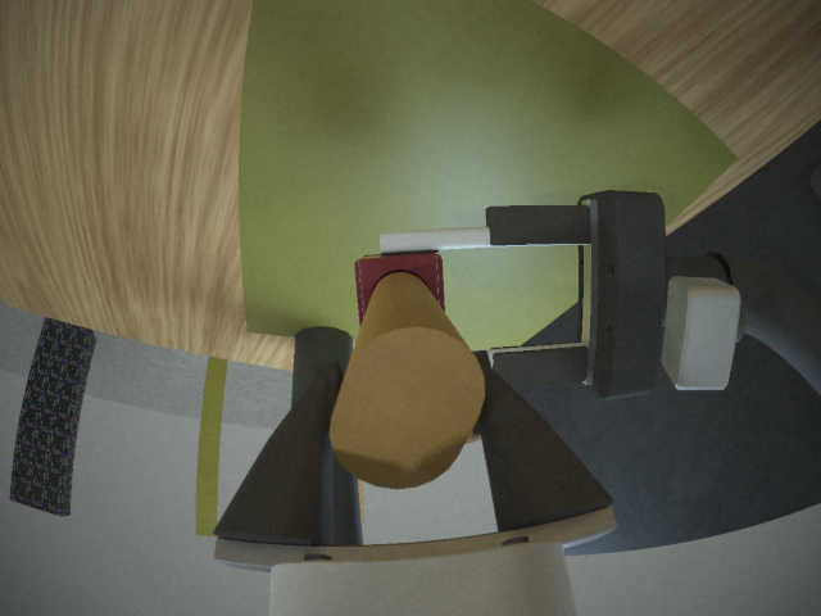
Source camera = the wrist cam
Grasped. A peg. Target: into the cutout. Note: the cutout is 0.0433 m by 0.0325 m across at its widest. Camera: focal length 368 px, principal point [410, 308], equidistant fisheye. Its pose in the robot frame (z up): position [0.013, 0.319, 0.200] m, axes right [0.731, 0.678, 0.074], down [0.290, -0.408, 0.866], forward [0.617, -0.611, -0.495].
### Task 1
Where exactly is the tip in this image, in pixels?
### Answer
[397, 311]
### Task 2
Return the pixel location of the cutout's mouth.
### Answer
[401, 310]
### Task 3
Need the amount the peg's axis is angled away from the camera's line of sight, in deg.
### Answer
11 degrees
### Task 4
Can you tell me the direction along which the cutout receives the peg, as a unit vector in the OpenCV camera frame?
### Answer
[-0.05, -0.19, 0.98]
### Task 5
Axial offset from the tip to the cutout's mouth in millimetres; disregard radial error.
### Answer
Hard to tell when looking along the axis: probably 0 to 6 mm. A look from the side would settle it.
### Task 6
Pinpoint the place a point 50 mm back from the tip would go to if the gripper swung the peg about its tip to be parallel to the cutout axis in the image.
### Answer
[399, 336]
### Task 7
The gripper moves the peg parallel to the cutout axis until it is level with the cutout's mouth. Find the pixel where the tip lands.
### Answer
[397, 310]
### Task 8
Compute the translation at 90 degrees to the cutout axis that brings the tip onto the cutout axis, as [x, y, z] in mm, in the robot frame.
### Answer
[1.7, 1.7, -0.2]
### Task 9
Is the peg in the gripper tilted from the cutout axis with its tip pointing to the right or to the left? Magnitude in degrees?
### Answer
0 degrees
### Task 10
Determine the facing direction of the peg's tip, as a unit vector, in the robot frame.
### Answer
[0.51, -0.56, -0.65]
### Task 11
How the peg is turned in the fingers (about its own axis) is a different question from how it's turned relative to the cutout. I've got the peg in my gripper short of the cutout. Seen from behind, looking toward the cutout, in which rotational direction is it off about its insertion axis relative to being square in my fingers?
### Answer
Clockwise
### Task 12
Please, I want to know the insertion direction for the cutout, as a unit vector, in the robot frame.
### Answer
[0.51, -0.56, -0.65]
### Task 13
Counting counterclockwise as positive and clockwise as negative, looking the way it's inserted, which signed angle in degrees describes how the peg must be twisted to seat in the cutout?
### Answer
25°
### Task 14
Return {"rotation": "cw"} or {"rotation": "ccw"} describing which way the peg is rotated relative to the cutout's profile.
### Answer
{"rotation": "cw"}
